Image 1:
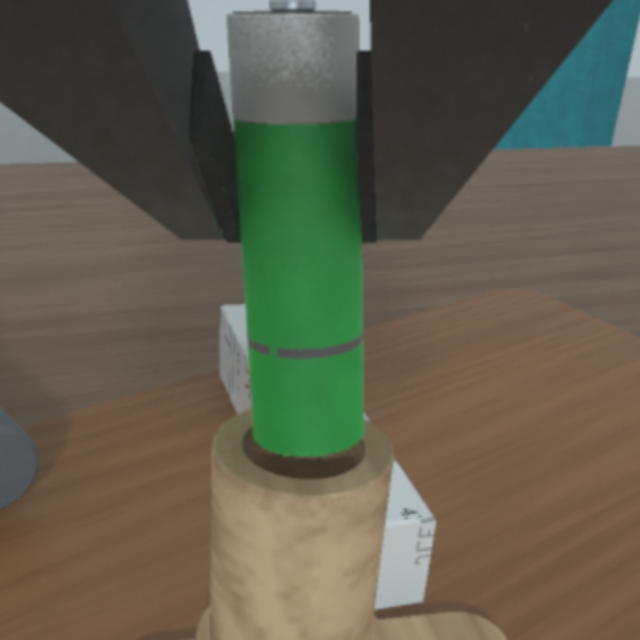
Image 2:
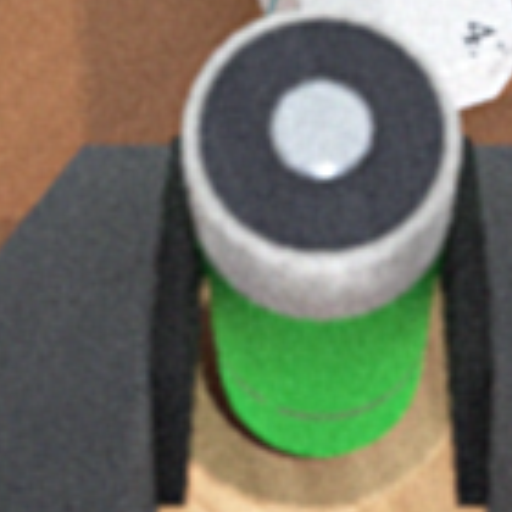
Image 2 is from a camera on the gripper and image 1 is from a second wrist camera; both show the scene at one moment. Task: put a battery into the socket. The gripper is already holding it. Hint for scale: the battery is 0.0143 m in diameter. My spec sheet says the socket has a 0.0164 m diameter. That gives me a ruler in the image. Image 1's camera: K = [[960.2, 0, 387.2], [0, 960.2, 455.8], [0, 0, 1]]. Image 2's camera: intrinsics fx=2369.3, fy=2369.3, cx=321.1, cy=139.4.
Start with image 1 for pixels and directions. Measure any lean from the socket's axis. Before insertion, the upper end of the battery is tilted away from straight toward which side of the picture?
Left
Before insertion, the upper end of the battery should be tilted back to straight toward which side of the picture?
Right
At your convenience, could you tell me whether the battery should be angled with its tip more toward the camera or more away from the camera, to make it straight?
Away
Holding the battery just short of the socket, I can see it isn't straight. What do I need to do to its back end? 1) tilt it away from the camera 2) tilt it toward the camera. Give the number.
2
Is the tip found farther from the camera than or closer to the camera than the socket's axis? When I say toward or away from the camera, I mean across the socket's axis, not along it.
closer
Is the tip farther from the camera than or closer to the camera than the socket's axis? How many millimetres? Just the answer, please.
1 mm closer
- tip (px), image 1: [309, 435]
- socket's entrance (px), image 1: [304, 445]
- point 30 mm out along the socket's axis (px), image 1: [319, 225]
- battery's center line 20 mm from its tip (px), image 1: [303, 284]
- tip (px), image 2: [321, 358]
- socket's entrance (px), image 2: [309, 346]
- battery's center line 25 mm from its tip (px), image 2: [321, 264]
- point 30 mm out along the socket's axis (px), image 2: [360, 281]
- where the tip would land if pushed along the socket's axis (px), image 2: [318, 362]
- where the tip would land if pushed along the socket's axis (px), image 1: [308, 450]
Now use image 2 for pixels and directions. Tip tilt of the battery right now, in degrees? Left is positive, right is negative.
-6°
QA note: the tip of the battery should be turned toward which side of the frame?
Left
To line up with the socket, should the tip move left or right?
left
